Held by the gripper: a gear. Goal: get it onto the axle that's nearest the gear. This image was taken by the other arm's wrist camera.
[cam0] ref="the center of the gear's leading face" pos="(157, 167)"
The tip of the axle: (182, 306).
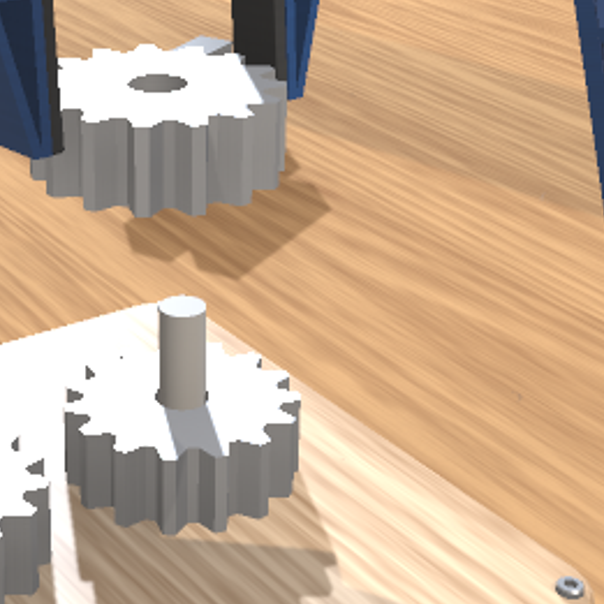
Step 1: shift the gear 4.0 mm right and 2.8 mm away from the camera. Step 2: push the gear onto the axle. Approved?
Yes. It's already straight, so go ahead.
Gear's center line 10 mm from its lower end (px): (157, 106)
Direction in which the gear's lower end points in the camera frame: [-0.01, 0.94, 0.35]
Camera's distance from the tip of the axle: 25.7 cm
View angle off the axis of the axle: 63.5°
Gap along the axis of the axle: 25.1 mm
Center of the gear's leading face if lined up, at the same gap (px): (183, 161)
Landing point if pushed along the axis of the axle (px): (157, 314)
